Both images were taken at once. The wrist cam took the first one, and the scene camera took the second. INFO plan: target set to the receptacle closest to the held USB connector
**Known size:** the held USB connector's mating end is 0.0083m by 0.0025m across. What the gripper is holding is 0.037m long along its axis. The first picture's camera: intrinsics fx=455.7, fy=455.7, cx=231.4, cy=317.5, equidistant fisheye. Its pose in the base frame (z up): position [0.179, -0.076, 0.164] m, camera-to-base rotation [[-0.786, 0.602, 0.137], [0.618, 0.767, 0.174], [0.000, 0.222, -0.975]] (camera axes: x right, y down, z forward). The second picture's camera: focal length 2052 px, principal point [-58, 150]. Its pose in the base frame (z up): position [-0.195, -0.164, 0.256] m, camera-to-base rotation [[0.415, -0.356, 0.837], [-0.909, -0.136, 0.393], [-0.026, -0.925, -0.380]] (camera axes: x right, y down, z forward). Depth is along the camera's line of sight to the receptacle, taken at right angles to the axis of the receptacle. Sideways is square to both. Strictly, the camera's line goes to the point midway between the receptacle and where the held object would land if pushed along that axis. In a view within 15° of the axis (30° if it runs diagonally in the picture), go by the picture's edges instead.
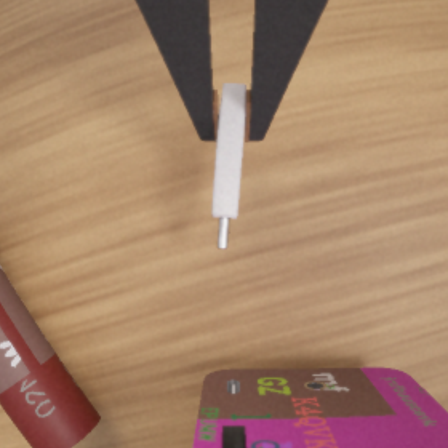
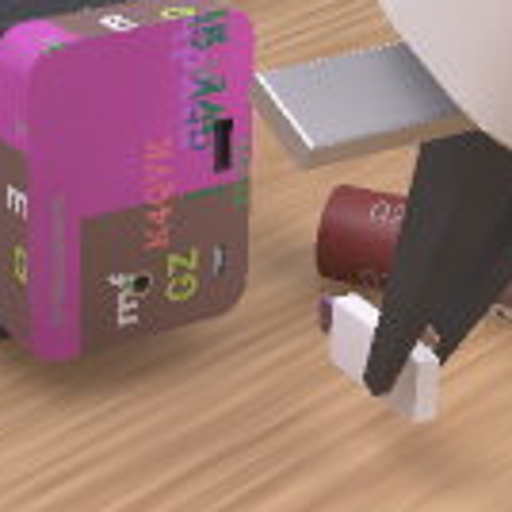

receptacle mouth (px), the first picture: [233, 386]
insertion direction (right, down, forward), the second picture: [-0.46, -0.33, 0.83]
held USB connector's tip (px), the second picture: [323, 312]
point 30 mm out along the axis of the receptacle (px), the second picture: [300, 316]
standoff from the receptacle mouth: 34.4 mm
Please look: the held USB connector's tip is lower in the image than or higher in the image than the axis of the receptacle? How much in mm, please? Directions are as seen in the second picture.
higher, 3.3 mm
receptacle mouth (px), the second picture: [219, 263]
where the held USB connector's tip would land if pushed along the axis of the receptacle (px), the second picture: [229, 251]
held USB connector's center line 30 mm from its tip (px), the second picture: [407, 376]
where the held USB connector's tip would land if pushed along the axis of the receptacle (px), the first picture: [223, 389]
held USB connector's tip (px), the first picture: [222, 247]
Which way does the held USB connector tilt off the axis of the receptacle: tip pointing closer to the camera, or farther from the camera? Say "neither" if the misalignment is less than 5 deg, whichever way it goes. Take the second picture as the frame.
neither
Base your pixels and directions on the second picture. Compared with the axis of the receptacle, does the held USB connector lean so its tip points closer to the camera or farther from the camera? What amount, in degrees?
farther, 3.1 deg
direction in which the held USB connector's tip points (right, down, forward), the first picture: [-0.08, 0.97, 0.22]
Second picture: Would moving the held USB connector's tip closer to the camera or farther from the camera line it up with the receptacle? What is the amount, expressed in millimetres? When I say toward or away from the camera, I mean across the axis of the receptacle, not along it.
closer, 0.6 mm
